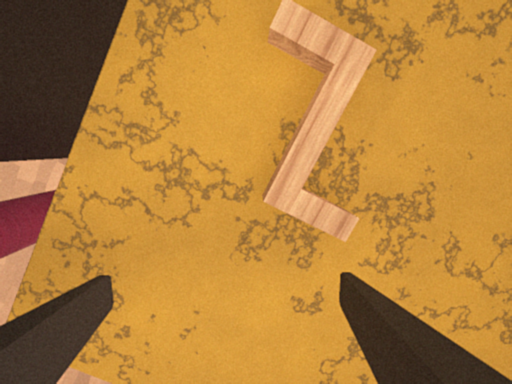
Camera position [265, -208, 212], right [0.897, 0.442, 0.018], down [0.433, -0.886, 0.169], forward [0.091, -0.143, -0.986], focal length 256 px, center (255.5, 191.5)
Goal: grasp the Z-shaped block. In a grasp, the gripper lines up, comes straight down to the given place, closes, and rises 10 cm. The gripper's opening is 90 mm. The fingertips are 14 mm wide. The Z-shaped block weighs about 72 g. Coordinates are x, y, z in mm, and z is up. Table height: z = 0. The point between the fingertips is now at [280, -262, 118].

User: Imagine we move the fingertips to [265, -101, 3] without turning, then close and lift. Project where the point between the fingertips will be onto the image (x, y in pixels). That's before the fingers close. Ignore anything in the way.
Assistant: [314, 16]

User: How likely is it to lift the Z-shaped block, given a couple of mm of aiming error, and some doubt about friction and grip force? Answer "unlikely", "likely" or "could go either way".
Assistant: unlikely

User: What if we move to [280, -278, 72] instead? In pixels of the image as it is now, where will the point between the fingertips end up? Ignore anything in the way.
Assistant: [222, 268]

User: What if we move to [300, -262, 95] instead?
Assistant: [269, 279]
